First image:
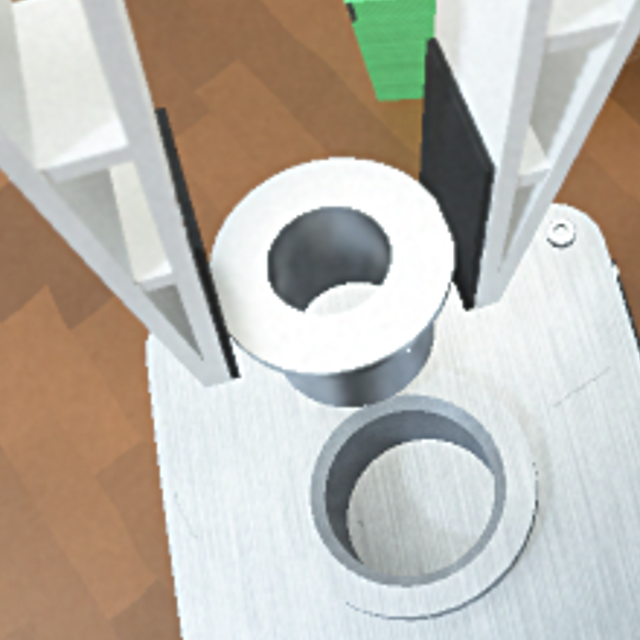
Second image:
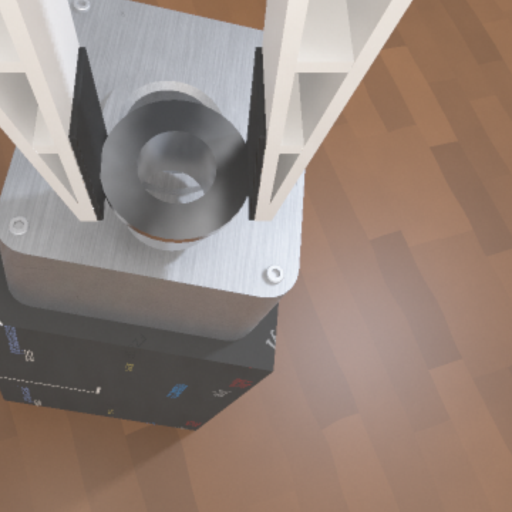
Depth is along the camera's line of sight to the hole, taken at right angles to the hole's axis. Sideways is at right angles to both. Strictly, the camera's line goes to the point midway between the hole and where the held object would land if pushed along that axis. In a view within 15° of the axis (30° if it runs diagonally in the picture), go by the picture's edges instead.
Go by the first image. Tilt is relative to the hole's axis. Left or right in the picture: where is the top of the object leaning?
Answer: Right
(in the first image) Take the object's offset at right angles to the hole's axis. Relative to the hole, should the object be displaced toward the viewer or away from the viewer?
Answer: Toward the viewer
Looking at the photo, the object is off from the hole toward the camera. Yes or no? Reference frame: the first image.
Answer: No
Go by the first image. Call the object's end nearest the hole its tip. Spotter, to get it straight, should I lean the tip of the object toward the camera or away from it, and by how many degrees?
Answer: Away from the camera, 3°
